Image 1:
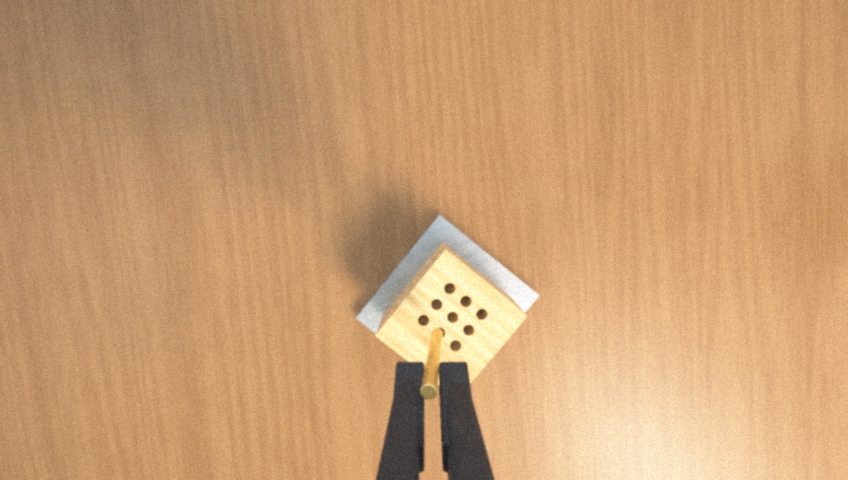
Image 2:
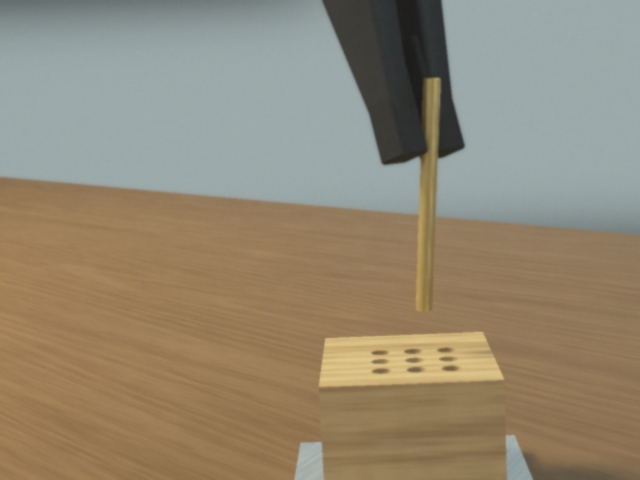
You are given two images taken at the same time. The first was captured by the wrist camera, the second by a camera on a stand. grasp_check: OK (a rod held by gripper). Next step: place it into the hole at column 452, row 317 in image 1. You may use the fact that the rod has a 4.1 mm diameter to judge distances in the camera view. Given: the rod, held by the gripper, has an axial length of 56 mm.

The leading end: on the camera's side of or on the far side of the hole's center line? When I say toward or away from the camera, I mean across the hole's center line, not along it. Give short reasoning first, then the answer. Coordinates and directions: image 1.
Image 1: leading end at (437, 333), hole at (452, 317)
Image 2: leading end at (424, 310), hole at (414, 360)
Let g be the gap along the axis, d the offset away from image 1's camera, and s the offset to the right in image 1
s ≈ -6.8 mm
In image 1 it looks 4.2 mm out along the axis: 0.26 g + 0.96 d + 0.07 s = 4.2
In image 2 it looks 11.9 mm out along the axis: 0.96 g + 0.17 d - 0.21 s = 11.9
Solving: g = 10.6 mm, d = 2.0 mm
Answer: far side
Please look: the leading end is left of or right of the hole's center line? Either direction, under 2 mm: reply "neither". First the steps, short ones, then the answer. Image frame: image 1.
Leading end at (437, 333), hole at (452, 317)
Gap along the axis ≈ 10.5 mm
Pushed straight in, it lands at (436, 325)
Its miss has a component of 17.5 px left
Scale that way ≈ 2.58 px/mm
Offset = 17.5 / 2.58 = 6.8 mm
Answer: left
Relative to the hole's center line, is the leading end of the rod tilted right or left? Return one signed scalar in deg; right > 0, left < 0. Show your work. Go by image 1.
Leading end at (437, 333)
50 mm back along its center line: (429, 383)
If it were straight, that would be at (442, 389)
The difference has a component of 11.6 px left
At about 3.88 px/mm, that's 11.6 / 3.88 = 3.0 mm
Its rear end leans asin(3.0 / 50) = 3° that way, so its leading end points right
Answer: 3
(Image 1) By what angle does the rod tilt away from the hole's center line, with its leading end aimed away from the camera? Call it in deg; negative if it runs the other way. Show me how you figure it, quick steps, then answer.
If it were straight, the rod would be seen about 17° from end-on
It's seen about 15° from end-on
Its rear end leans 17 - 15 = 2° towards the camera, so its leading end points away from the camera
Answer: 2
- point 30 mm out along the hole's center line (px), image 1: (458, 341)
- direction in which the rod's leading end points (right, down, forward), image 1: [0.07, -0.06, 1.00]
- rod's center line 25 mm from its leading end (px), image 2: (427, 208)
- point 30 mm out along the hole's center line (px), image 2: (409, 235)
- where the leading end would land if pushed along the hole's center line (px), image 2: (425, 352)
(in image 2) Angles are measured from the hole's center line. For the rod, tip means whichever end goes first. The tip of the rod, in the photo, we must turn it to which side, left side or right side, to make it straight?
right
